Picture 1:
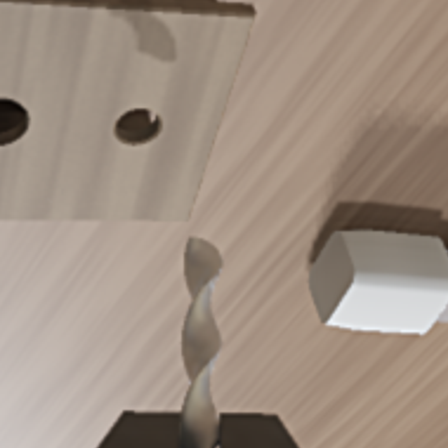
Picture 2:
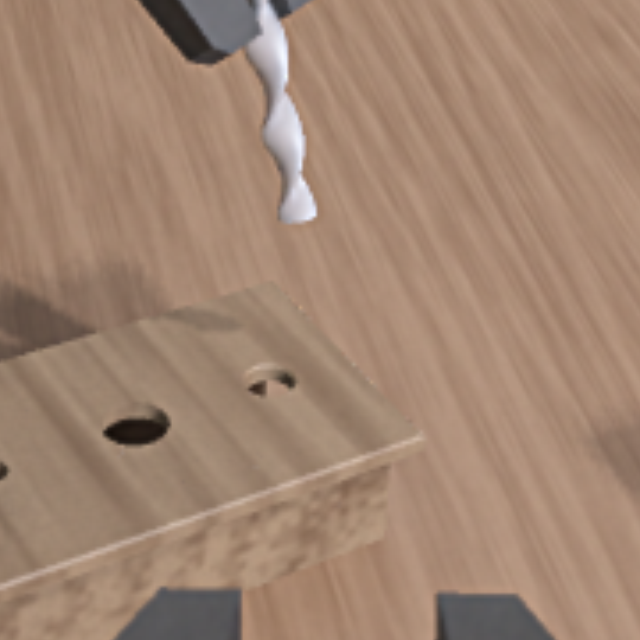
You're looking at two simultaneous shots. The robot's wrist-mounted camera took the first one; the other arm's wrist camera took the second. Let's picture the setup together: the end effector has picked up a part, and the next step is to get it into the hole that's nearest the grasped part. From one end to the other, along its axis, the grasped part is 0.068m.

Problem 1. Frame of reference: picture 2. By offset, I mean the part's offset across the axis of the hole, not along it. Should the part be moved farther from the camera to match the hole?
No

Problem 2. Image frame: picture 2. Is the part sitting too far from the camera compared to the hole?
Yes

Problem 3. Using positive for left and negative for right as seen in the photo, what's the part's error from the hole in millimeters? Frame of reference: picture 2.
-2.6 mm

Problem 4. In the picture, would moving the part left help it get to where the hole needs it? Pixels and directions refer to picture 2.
Yes

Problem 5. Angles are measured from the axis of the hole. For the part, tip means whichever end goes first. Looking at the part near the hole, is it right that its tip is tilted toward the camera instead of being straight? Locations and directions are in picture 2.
No

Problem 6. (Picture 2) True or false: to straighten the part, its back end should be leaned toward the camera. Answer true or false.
false

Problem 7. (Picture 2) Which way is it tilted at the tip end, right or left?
right

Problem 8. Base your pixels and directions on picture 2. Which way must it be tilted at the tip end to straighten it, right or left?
left
